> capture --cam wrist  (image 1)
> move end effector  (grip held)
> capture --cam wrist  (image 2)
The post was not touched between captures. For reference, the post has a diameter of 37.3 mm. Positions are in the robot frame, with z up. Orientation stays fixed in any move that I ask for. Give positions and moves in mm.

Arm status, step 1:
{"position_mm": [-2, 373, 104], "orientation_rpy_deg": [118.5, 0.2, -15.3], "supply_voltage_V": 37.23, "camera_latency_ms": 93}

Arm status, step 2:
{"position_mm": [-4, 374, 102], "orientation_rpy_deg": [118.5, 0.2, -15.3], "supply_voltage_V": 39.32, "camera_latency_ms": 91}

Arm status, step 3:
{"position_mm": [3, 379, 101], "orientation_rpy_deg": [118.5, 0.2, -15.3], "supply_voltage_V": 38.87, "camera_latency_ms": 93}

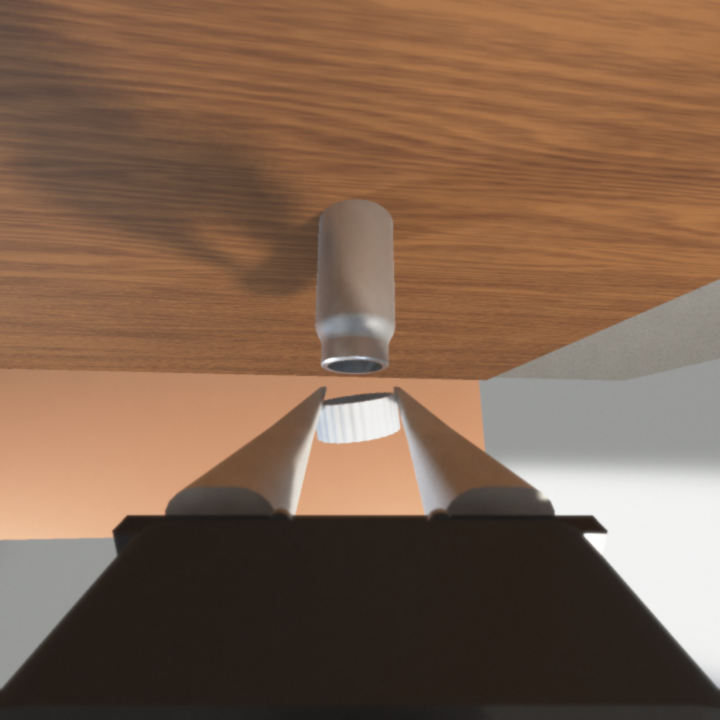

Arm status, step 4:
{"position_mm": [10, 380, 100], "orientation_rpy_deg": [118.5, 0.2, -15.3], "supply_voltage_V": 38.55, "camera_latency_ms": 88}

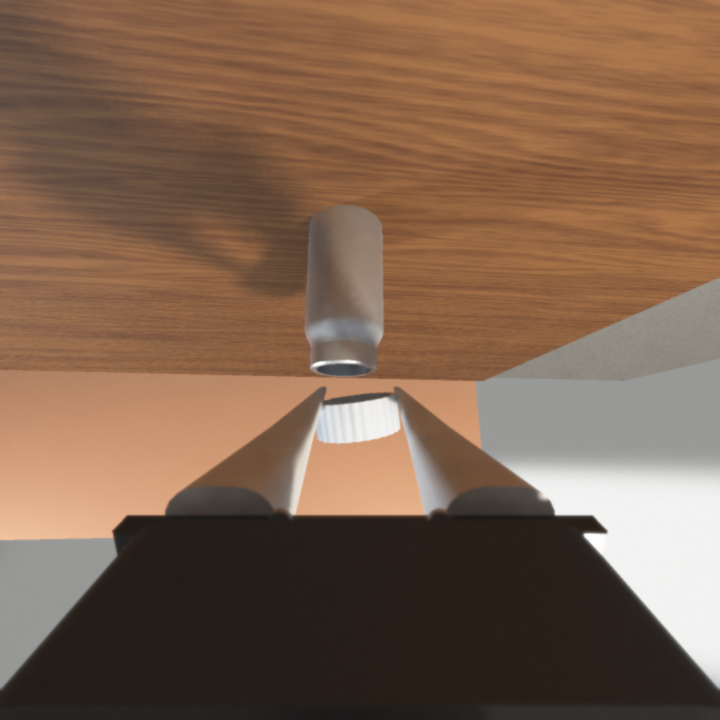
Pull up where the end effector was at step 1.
[-2, 373, 104]
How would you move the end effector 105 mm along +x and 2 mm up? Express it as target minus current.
[105, 0, 2]
